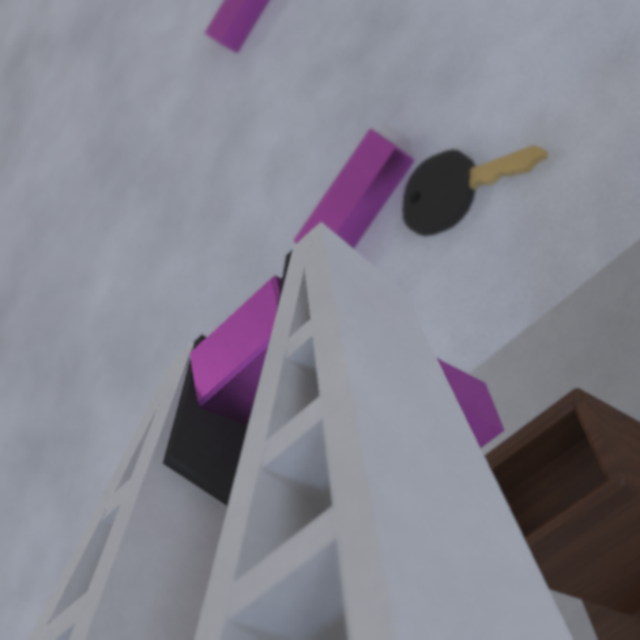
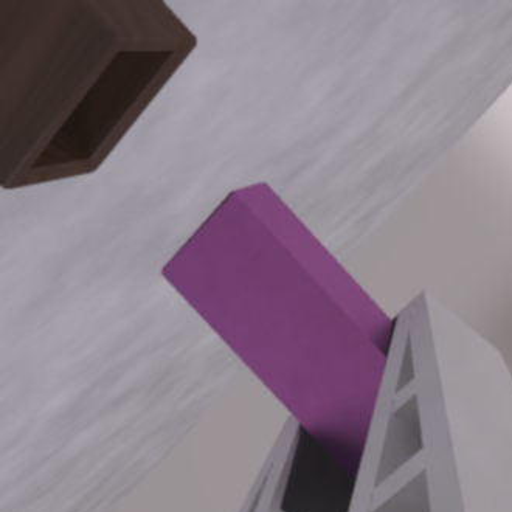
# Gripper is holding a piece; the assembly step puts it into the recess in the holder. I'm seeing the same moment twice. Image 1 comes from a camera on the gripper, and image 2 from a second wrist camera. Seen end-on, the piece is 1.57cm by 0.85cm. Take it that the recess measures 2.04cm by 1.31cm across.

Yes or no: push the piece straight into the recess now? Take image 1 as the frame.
Yes. It's lined up and straight, so slide it straight in.

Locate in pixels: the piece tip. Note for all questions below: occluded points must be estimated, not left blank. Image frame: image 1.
x=455, y=438

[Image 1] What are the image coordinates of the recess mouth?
x=535, y=478

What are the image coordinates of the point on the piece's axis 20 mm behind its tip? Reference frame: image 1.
x=357, y=395

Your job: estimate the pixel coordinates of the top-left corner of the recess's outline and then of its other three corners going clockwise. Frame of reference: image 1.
x=473, y=479, x=570, y=407, x=603, y=478, x=499, y=550

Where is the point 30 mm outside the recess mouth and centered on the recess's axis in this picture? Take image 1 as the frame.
x=404, y=422

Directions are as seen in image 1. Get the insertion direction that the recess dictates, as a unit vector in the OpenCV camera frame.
[0.66, 0.35, 0.66]

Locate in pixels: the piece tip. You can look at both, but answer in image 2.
x=211, y=225

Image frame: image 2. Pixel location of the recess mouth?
x=104, y=114

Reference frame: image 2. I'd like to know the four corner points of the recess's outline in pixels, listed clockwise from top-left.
x=118, y=56, x=179, y=55, x=93, y=163, x=27, y=175

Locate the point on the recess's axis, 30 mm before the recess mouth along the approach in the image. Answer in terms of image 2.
x=267, y=290

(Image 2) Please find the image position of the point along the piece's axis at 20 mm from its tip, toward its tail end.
x=317, y=339

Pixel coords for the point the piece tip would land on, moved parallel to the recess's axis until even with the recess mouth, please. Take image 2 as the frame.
x=109, y=114

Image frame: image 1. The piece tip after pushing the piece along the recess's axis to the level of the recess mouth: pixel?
x=533, y=472
